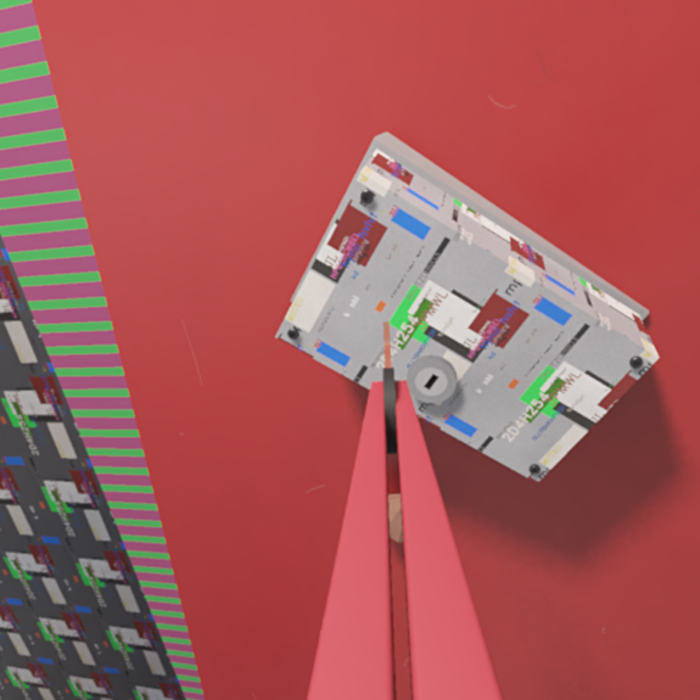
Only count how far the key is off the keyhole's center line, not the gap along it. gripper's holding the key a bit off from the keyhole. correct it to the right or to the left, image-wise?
to the right
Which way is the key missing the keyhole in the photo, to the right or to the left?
It's missing it to the left.
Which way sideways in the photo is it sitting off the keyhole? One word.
left
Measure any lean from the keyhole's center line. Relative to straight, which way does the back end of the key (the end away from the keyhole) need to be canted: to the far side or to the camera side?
Camera side
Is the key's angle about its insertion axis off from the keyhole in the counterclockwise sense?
Yes.
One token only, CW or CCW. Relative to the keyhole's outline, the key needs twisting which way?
CW
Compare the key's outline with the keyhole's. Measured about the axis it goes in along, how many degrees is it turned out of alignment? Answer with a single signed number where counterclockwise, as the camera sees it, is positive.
+32 degrees
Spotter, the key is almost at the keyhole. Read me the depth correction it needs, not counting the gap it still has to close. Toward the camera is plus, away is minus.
-32.7 mm
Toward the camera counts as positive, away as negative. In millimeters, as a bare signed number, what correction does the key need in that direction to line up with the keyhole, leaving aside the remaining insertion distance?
-32.7
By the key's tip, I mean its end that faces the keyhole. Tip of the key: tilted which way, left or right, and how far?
10° to the left
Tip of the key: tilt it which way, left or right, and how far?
10° to the right
